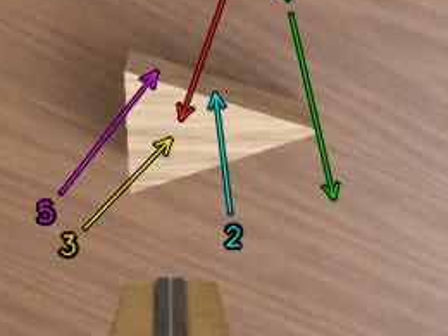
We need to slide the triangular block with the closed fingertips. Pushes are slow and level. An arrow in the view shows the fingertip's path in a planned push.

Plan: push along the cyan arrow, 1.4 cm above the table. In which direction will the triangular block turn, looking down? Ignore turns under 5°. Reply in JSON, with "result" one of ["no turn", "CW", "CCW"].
{"result": "CCW"}
